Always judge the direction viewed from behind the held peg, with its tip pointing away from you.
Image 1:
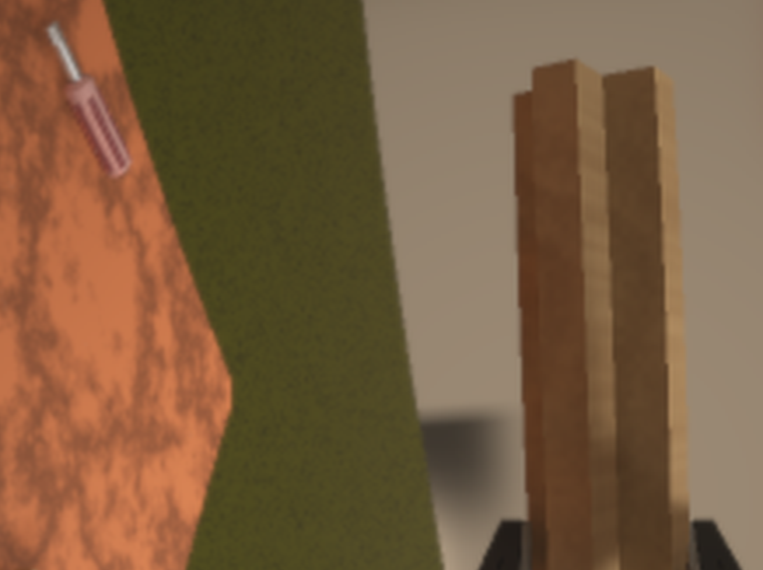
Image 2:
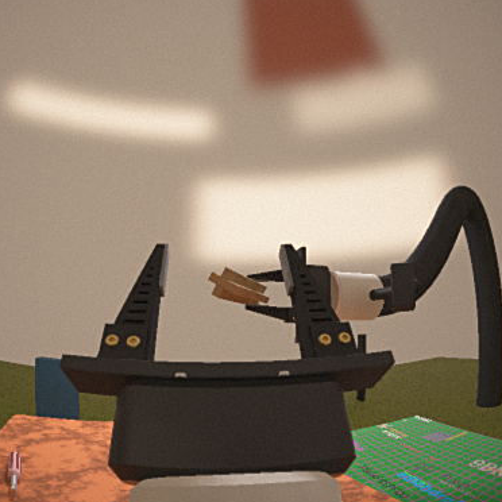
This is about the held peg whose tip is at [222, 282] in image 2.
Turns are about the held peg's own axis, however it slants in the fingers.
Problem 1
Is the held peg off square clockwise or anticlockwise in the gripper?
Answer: anticlockwise
